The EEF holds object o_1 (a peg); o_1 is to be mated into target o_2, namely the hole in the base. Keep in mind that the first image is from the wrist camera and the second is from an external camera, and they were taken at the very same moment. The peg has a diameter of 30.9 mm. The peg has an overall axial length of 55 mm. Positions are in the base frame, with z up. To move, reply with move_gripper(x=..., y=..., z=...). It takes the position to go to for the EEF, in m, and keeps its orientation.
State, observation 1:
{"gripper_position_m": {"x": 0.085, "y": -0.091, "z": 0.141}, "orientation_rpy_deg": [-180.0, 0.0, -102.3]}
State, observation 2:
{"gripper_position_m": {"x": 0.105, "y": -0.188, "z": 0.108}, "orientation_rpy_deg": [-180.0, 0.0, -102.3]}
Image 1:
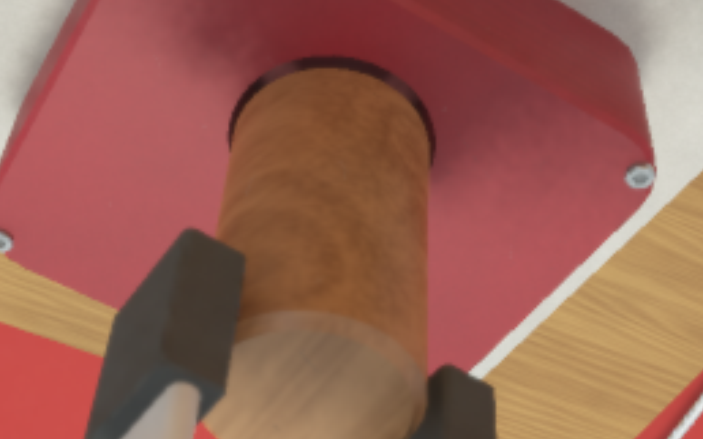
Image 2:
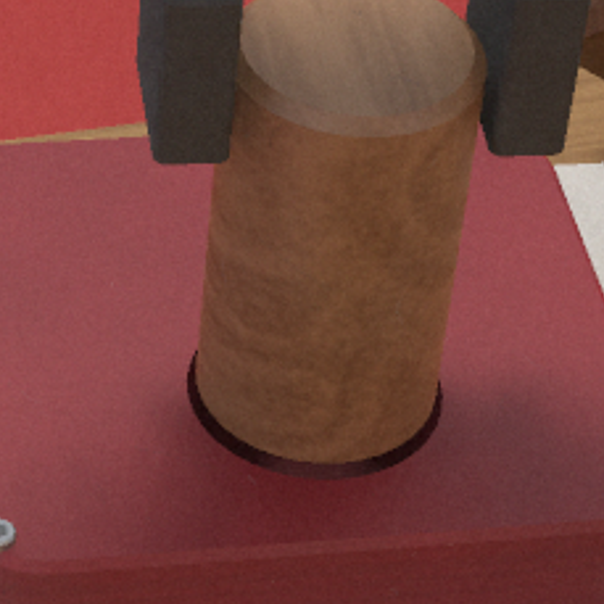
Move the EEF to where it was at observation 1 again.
move_gripper(x=0.085, y=-0.091, z=0.141)
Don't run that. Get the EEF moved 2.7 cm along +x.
move_gripper(x=0.132, y=-0.188, z=0.108)
